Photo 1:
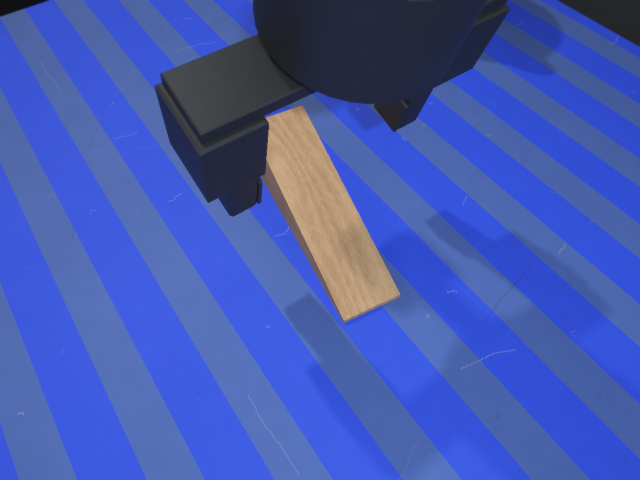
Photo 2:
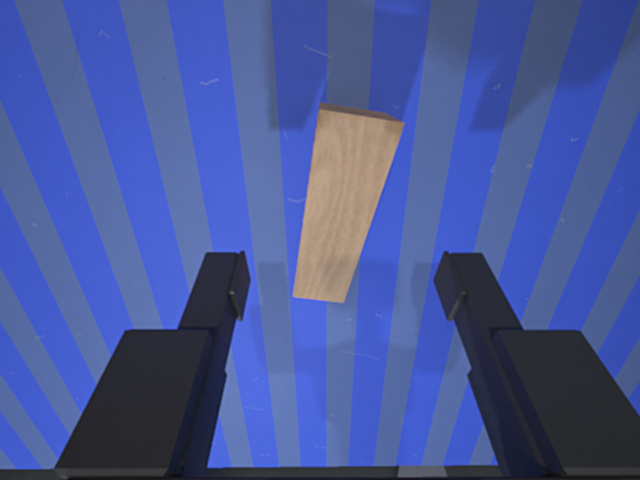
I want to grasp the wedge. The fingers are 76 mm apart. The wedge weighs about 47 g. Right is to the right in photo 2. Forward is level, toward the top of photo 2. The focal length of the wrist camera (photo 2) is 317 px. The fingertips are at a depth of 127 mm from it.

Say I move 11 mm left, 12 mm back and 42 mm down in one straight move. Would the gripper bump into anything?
No

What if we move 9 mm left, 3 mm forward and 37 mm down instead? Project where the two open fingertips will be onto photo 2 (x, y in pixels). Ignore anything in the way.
(244, 221) and (396, 221)

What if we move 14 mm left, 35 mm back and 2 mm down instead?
(226, 329) and (392, 329)

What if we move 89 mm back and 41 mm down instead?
(275, 349) and (392, 349)

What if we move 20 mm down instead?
(257, 241) and (422, 242)

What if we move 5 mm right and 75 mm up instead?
(196, 474) and (595, 474)

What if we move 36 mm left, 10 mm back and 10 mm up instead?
(152, 300) and (349, 300)

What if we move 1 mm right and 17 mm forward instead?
(245, 227) and (447, 227)
